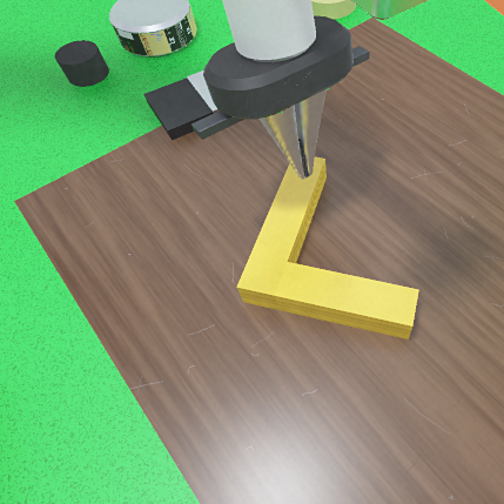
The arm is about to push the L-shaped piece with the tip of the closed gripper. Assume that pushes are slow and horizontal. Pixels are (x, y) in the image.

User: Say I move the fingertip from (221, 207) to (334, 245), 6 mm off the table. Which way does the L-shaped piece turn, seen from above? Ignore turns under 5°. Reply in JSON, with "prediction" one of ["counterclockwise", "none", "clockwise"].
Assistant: {"prediction": "clockwise"}
